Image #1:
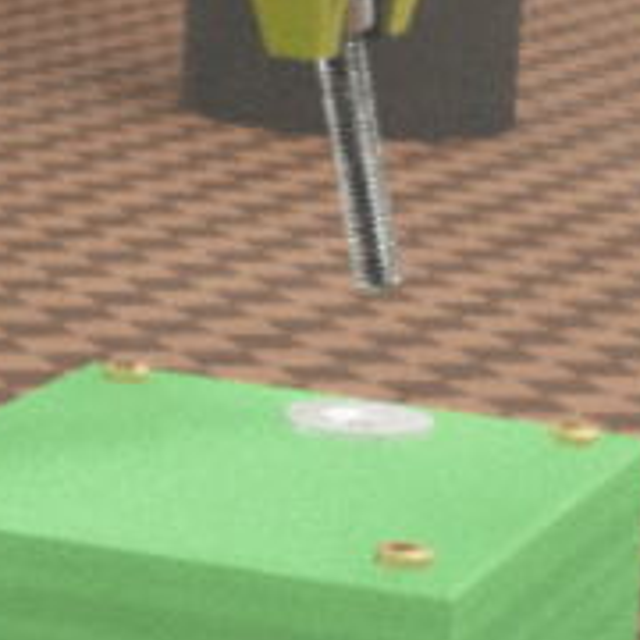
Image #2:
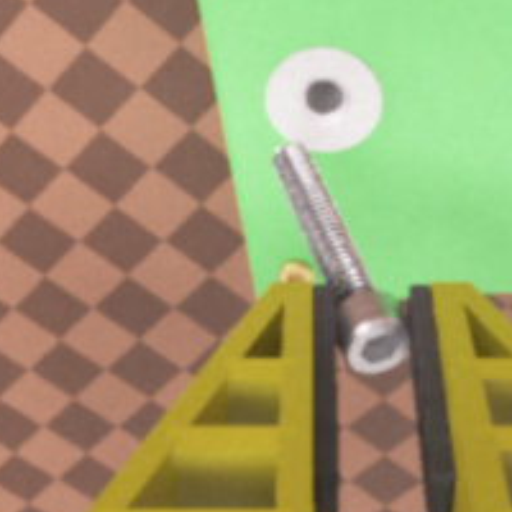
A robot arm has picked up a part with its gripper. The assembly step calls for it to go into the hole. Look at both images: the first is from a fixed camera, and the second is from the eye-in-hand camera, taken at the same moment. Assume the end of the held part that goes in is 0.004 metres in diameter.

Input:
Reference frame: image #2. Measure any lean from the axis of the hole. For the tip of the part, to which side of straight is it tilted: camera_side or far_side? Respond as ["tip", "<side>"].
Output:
["tip", "camera_side"]
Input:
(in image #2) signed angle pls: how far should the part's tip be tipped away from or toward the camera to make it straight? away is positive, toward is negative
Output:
+2.1°
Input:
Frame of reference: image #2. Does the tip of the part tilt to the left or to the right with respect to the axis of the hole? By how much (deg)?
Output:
left, 19.9°
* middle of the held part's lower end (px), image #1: (378, 281)
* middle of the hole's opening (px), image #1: (359, 416)
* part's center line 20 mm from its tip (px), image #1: (343, 68)
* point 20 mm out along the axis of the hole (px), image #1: (374, 183)
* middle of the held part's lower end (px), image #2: (289, 157)
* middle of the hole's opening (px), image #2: (323, 101)
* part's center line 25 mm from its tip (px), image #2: (368, 324)
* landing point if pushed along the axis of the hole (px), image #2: (297, 103)
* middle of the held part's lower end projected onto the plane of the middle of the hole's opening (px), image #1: (370, 410)
